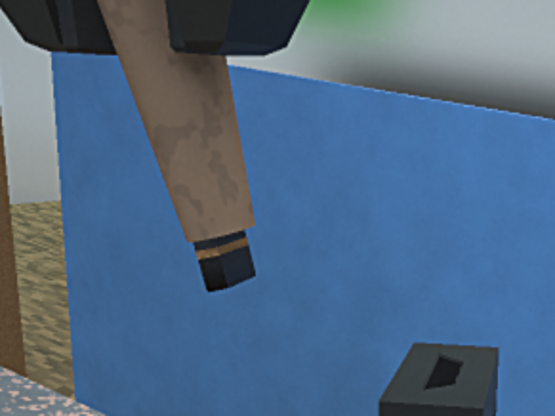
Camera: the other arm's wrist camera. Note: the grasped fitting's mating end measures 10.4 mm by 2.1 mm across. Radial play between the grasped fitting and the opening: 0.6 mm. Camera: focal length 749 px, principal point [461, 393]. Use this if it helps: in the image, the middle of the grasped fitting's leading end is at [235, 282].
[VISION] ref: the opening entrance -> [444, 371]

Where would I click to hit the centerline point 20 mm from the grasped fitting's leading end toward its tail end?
[193, 122]
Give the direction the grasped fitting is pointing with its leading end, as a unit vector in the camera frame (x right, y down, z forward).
[0.16, 0.93, 0.33]
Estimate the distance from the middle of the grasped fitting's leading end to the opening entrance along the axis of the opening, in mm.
8.8
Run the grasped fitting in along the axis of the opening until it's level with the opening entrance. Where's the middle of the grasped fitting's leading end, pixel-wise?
[241, 347]
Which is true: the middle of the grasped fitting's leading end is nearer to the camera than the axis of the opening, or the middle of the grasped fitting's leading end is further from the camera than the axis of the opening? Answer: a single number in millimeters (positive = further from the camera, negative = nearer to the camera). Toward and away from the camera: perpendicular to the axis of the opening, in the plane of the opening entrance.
12.3
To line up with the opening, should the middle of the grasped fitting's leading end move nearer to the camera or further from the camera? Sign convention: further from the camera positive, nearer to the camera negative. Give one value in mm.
-12.3
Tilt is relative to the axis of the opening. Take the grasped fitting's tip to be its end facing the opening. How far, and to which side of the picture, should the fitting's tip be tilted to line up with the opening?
10° to the left
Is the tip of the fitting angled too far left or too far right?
Too far right
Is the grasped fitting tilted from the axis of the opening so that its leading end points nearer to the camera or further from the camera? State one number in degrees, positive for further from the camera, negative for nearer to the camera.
-4
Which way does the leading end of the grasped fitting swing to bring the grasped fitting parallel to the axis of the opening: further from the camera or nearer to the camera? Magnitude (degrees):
4 deg further
